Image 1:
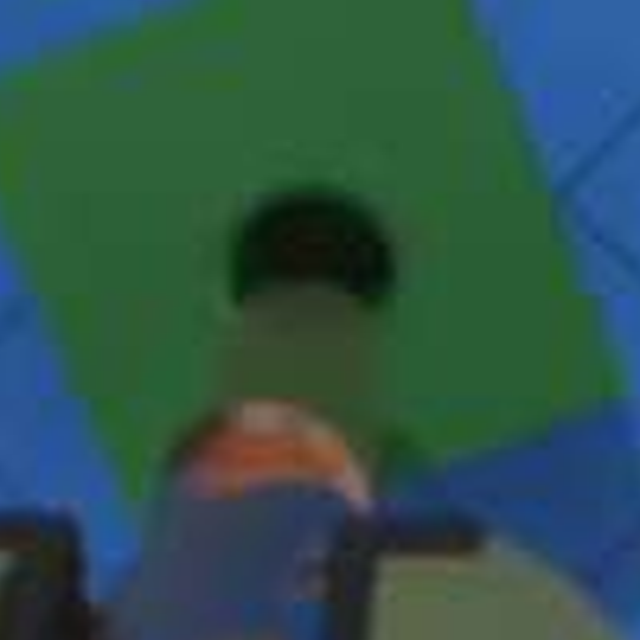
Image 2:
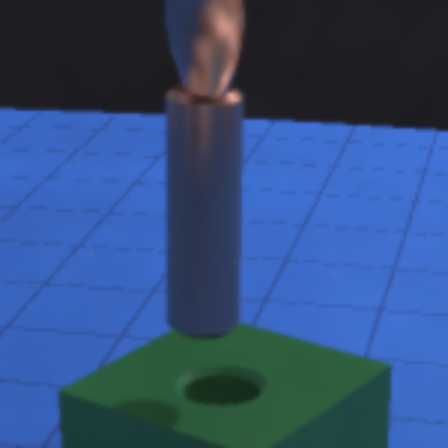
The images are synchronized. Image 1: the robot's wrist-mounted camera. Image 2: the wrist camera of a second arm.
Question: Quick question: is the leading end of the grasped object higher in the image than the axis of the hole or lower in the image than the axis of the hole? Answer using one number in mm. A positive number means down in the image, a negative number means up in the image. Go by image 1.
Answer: 4
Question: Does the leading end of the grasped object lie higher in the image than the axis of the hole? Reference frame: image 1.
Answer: No
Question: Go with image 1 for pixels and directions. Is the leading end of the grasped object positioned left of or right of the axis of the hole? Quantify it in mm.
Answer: 0 mm
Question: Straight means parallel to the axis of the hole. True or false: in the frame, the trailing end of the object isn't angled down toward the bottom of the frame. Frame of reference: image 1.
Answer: True
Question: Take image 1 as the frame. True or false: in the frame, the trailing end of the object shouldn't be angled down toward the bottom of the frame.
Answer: False
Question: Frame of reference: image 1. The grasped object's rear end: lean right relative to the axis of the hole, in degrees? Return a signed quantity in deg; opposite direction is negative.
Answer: -0.2
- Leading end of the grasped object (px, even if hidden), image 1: [303, 358]
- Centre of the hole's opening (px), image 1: [311, 280]
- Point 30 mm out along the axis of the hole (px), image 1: [285, 373]
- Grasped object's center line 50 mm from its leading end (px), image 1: [244, 557]
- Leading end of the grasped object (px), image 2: [202, 328]
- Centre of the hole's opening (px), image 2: [221, 384]
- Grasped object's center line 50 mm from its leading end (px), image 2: [204, 34]
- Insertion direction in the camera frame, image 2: [0.04, 0.89, 0.45]
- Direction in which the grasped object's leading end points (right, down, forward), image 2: [0.02, 0.90, 0.44]
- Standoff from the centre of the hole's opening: 12 mm
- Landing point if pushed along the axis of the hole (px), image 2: [203, 389]
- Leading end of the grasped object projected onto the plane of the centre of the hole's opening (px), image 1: [312, 323]
